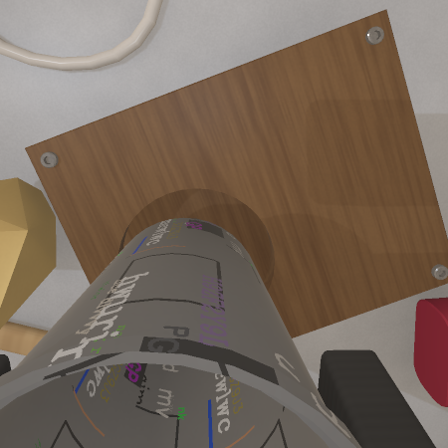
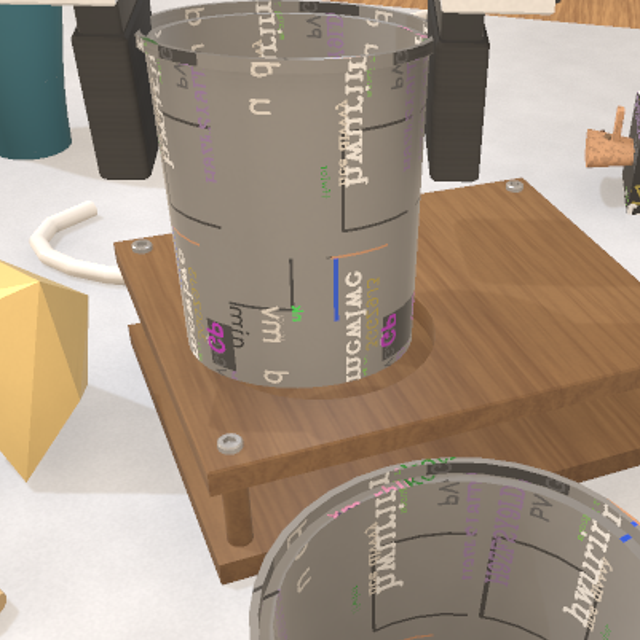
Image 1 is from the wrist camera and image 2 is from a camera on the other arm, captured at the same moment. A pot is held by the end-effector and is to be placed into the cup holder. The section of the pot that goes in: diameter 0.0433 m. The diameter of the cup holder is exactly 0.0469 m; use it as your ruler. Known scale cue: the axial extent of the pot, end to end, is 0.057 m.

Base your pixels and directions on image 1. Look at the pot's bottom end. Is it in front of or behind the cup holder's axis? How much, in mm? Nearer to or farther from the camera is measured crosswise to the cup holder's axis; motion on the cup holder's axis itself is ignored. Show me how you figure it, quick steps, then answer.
Image 1: leading end at [184, 292], cup holder at [196, 264]
Image 2: leading end at [301, 332], cup holder at [321, 329]
Let g be the gap along the axis, d the offset away from image 1's camera, and s the offset to the right in image 1
s ≈ -3.1 mm
In image 1 it looks 7.5 mm out along the axis: 0.51 g + 0.86 d + 0.03 s = 7.5
In image 2 it looks -0.6 mm out along the axis: 0.83 g - 0.55 d - 0.06 s = -0.6
Solving: g = 3.5 mm, d = 6.7 mm
Final answer: behind, 6.7 mm
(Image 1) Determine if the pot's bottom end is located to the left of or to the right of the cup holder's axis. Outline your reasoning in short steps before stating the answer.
Leading end at [184, 292], cup holder at [196, 264]
Gap along the axis ≈ 3.5 mm
Pushed straight in, it lands at [185, 284]
Its miss has a component of 10.2 px to the left
Scale that way ≈ 3.33 px/mm
Offset = 10.2 / 3.33 = 3.1 mm
Final answer: left
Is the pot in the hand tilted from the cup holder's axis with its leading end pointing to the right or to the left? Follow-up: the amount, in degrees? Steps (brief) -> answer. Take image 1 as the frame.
Leading end at [184, 292]
30 mm back along its center line: [172, 378]
If it were straight, that would be at [174, 397]
The difference has a component of 2.6 px to the left
At about 5.48 px/mm, that's 2.6 / 5.48 = 0.5 mm
Its rear end leans asin(0.5 / 30) = 1° that way, so its leading end points to the right
Final answer: right, 1°
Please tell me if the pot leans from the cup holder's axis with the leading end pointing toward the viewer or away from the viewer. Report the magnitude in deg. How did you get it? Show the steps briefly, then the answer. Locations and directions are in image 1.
Leading end at [184, 292]
30 mm back along its center line: [172, 378]
If it were straight, that would be at [174, 397]
The difference has a component of 17.7 px toward the viewer
At about 4.77 px/mm, that's 17.7 / 4.77 = 3.7 mm
Its rear end leans asin(3.7 / 30) = 7° that way, so its leading end points away from the viewer
Final answer: away, 7°
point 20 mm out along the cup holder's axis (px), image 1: [195, 312]
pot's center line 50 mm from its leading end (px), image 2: [290, 68]
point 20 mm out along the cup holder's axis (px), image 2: [318, 242]
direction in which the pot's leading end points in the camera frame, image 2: [-0.03, 0.84, 0.54]
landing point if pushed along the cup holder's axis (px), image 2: [302, 347]
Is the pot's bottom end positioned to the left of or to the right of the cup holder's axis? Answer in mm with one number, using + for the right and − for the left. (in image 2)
-3.9
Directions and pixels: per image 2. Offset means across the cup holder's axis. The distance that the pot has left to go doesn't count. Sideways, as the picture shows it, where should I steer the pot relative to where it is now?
Further right
